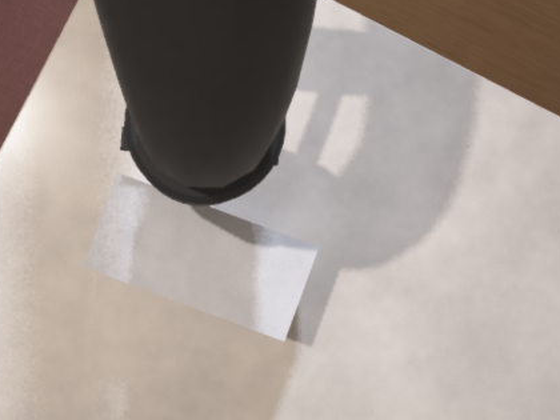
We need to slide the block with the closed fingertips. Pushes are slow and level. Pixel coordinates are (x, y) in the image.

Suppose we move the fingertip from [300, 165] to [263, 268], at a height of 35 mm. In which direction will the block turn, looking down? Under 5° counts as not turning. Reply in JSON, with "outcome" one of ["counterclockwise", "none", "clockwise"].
{"outcome": "clockwise"}

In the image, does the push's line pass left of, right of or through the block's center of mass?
Right of it

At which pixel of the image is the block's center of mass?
[199, 253]
